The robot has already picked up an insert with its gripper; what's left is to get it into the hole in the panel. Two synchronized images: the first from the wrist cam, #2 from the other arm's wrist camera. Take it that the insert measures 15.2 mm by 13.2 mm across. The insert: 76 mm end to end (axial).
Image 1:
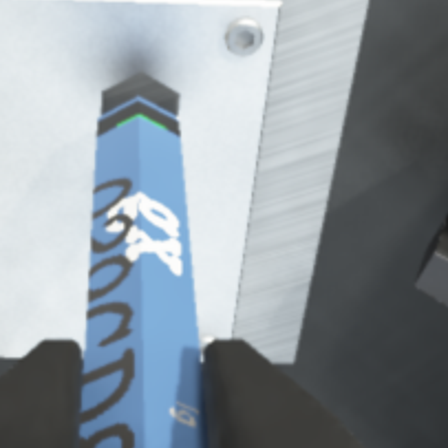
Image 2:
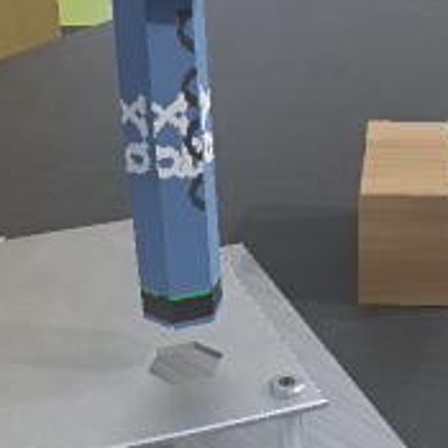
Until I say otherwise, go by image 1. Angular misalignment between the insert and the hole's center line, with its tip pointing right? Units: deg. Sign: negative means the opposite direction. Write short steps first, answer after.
Tip at (138, 138)
50 mm back along its center line: (141, 343)
If it were straight, that would be at (141, 343)
The difference has a component of 0.0 px right
At about 8.26 px/mm, that's 0.0 / 8.26 = 0.0 mm
Its rear end leans asin(0.0 / 50) = 0° that way
Answer: 0
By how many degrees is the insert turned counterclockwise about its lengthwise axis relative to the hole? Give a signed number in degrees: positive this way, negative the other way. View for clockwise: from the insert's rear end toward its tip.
2
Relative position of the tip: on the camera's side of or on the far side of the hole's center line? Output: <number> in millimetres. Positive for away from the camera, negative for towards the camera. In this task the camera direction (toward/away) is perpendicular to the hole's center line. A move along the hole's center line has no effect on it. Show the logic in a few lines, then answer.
Image 1: tip at (138, 138), hole at (139, 113)
Image 2: tip at (183, 310), hole at (183, 362)
Let g be the gap along the axis, d the offset away from image 1's camera, and s the offset to the right in image 1
s ≈ -0.4 mm
In image 1 it looks 3.9 mm out along the axis: 0.47 g + 0.88 d = 3.9
In image 2 it looks 9.4 mm out along the axis: 0.85 g - 0.13 d - 0.51 s = 9.4
Solving: g = 10.6 mm, d = -1.2 mm
Answer: -1.2
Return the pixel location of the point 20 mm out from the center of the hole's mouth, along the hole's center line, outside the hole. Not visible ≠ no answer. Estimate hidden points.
(141, 174)
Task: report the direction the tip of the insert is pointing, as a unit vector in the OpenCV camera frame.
[0.00, -0.63, 0.77]
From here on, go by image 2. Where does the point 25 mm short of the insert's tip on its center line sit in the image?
(172, 183)
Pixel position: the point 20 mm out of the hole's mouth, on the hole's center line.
(173, 267)
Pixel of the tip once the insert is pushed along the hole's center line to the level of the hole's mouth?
(188, 359)
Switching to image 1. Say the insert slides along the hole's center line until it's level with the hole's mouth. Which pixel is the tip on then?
(137, 107)
